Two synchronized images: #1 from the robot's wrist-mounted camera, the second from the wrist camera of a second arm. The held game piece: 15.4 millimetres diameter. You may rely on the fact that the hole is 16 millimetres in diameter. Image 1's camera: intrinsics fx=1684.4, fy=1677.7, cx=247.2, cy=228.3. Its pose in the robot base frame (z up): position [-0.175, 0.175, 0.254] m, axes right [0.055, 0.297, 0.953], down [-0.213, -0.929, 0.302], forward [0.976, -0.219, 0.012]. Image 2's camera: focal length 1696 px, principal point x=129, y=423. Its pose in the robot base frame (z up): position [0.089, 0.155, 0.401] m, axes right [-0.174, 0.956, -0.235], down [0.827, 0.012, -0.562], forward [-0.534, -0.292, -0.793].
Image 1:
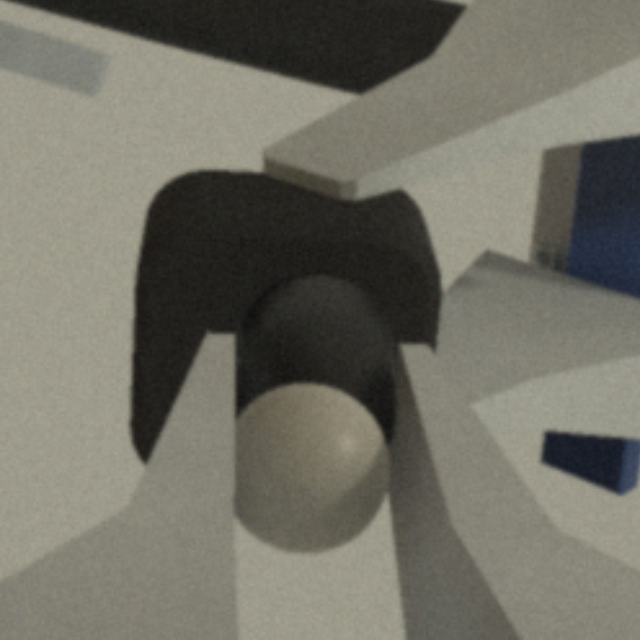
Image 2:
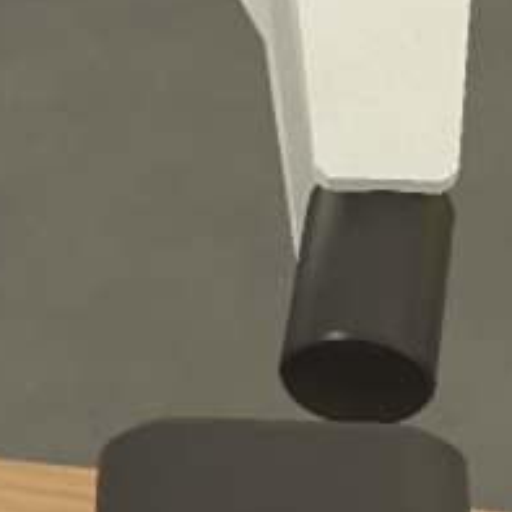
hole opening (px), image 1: x=311, y=339
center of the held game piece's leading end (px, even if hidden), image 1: x=318, y=346
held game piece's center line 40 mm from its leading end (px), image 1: x=304, y=477
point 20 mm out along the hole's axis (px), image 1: x=318, y=420
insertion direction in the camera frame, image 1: [0.00, -0.34, 0.94]
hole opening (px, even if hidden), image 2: x=313, y=486
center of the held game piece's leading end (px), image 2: x=355, y=384
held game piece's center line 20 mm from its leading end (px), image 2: x=378, y=230
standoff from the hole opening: 11 mm
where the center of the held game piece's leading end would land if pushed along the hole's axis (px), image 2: x=358, y=488
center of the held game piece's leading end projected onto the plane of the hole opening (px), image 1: x=314, y=304
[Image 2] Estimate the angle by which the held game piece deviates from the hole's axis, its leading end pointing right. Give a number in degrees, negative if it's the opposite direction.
-8.0
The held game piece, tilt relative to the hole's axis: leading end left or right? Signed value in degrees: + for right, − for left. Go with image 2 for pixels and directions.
-8.0
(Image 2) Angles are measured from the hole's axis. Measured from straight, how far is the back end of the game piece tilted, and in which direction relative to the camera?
5.4°, away from the camera
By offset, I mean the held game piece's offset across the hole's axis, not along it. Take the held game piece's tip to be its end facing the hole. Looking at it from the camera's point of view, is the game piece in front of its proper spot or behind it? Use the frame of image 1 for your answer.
front
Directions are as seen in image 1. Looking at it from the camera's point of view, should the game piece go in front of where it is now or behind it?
behind
